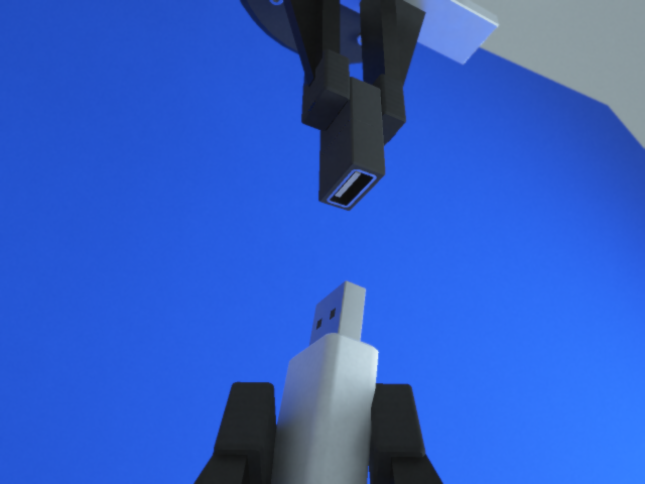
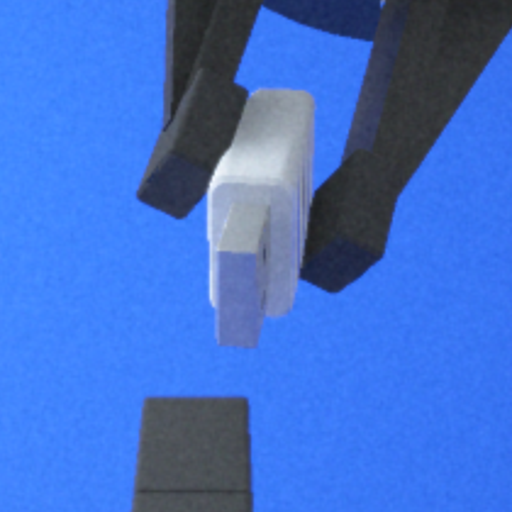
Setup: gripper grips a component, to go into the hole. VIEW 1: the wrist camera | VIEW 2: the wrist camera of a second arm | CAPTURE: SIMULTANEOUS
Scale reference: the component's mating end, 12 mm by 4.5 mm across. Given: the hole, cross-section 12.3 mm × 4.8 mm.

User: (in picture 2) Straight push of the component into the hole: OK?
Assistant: No. Swing the component's tail end 8.7° to the left, pivoting on its tip. Move the component 4 mm to the left and 2 mm further from the camera. Then push it straight in.
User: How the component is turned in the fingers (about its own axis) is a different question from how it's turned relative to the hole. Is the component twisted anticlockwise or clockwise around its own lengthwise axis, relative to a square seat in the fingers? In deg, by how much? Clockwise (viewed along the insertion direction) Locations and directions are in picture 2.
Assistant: 28.8° clockwise
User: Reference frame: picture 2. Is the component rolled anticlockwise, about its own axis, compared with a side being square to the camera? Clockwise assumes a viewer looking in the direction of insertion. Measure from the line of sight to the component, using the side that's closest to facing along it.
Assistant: no
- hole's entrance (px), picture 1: [350, 189]
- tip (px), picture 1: [340, 296]
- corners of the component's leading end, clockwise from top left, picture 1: [315, 304], [345, 279], [366, 288], [335, 311]
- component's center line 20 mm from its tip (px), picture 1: [325, 399]
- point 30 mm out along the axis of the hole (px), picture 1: [352, 311]
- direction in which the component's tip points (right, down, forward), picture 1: [0.14, -0.80, 0.59]
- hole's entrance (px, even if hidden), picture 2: [196, 474]
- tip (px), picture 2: [236, 300]
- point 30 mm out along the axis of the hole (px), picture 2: [201, 306]
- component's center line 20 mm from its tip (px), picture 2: [259, 221]
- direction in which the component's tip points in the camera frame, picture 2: [-0.15, 0.42, -0.90]
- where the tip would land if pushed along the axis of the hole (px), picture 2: [240, 458]
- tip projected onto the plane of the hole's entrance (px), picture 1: [339, 180]
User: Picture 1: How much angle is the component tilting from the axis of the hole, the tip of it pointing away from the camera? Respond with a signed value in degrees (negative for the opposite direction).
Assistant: +5.1
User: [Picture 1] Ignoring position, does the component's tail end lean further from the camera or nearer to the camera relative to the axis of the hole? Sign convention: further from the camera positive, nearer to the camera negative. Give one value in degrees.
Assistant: -5.1
